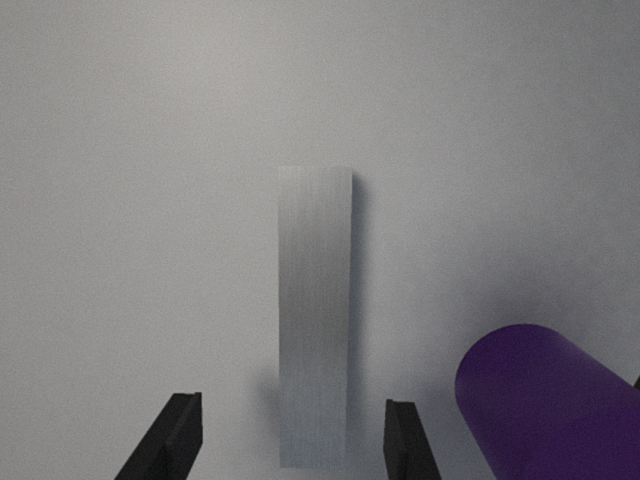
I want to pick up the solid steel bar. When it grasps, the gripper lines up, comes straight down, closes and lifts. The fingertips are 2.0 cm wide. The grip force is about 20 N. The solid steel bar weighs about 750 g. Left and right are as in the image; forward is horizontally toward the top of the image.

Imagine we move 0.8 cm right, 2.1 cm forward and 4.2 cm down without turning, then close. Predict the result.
It's held firmly, and lifts cleanly.

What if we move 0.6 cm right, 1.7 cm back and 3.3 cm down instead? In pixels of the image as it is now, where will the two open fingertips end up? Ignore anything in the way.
[241, 406] and [385, 411]

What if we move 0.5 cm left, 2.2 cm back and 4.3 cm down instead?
[222, 403] and [359, 408]
